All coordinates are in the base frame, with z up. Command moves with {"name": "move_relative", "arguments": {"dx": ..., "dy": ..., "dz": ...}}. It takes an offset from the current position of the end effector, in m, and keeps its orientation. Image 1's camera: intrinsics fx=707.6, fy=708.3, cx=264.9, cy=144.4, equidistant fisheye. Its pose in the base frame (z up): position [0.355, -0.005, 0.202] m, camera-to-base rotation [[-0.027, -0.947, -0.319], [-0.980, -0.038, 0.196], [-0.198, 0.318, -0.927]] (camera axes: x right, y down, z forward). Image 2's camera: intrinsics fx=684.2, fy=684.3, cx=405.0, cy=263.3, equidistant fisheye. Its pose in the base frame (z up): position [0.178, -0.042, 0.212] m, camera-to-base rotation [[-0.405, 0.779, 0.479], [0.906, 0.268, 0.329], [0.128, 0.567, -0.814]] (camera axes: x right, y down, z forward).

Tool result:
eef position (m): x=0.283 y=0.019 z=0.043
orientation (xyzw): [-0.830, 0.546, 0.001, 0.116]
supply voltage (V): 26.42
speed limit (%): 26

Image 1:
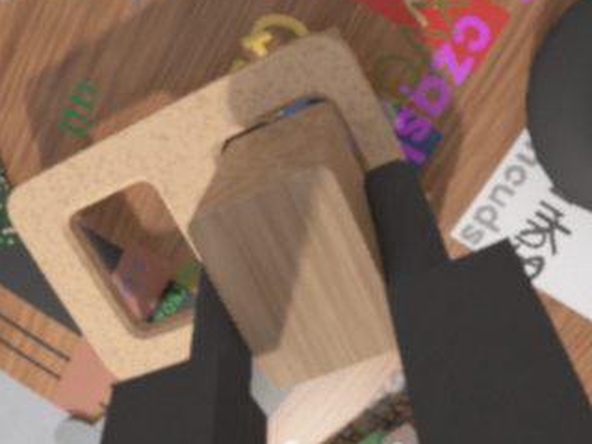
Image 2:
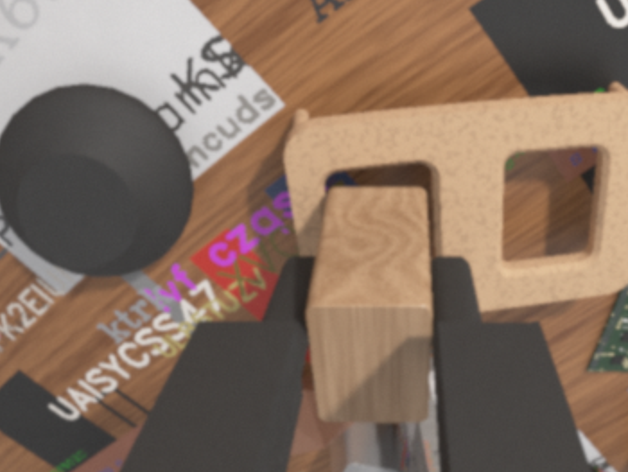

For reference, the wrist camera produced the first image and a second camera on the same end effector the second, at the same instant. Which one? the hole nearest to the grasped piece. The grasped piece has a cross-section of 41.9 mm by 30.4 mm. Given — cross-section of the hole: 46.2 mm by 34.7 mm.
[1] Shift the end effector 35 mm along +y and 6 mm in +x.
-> {"name": "move_relative", "arguments": {"dx": 0.006, "dy": 0.035, "dz": 0.000}}
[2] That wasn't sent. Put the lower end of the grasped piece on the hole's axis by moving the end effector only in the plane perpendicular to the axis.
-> {"name": "move_relative", "arguments": {"dx": -0.002, "dy": 0.001, "dz": 0.000}}
